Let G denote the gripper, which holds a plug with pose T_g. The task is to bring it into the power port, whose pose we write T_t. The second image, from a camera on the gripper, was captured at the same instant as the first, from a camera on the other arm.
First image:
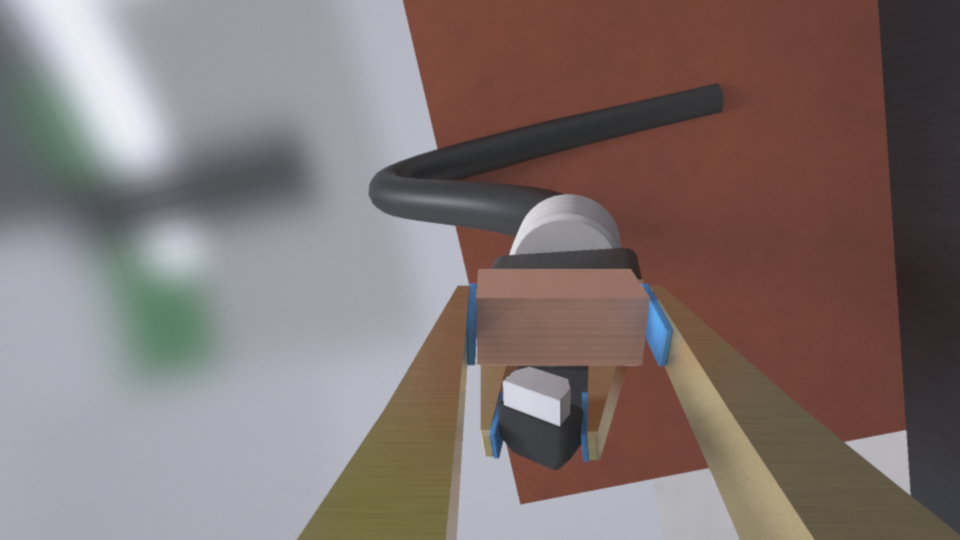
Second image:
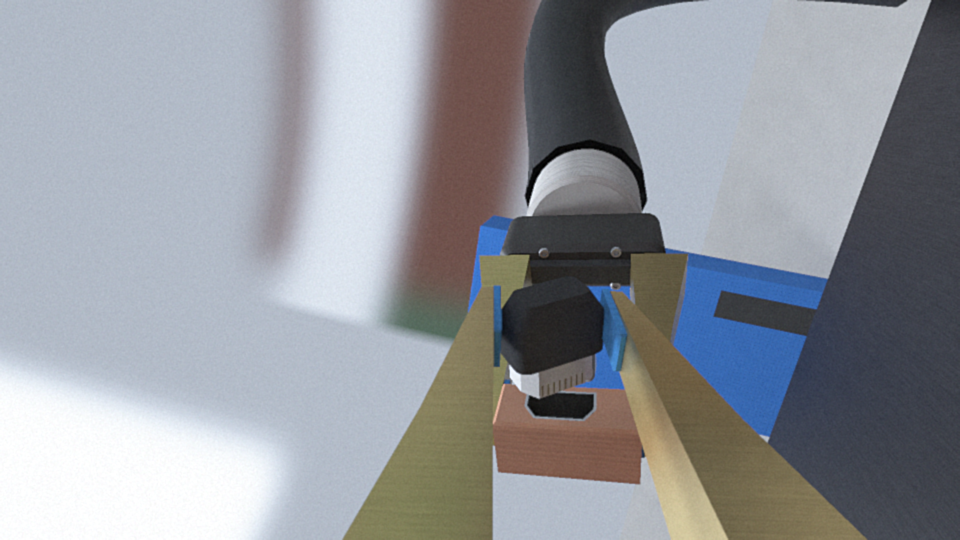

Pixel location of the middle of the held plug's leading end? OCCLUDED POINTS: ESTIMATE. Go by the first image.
(539, 381)
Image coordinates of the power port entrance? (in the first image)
(547, 348)
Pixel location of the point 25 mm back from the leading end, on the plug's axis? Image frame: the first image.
(540, 445)
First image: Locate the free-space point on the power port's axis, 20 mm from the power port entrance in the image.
(545, 408)
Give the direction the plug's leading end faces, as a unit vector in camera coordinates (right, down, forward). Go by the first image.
[-0.05, -0.93, -0.37]
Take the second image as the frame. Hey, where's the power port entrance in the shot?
(560, 404)
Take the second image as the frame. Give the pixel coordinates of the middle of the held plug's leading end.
(551, 379)
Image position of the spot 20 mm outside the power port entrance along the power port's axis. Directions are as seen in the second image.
(557, 350)
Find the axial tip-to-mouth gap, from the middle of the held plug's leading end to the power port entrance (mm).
17.9 mm
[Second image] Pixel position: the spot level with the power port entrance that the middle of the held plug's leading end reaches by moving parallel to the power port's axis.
(554, 429)
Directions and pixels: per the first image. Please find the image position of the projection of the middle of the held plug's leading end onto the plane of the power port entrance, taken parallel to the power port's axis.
(541, 330)
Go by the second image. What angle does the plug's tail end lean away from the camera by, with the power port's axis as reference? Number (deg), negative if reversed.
-0.8
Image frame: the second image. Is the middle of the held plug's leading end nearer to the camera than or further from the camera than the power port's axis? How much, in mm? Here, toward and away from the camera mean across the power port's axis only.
nearer, 10.7 mm
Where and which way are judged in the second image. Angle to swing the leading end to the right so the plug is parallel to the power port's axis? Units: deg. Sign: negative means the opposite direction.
2.0
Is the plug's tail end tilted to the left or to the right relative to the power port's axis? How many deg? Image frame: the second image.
right, 2.0°
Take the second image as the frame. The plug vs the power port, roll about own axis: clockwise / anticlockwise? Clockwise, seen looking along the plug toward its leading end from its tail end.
anticlockwise
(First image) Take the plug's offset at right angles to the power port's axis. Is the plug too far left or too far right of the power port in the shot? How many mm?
Left, 2.0 mm
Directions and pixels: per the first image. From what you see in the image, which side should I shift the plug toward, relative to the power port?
The right
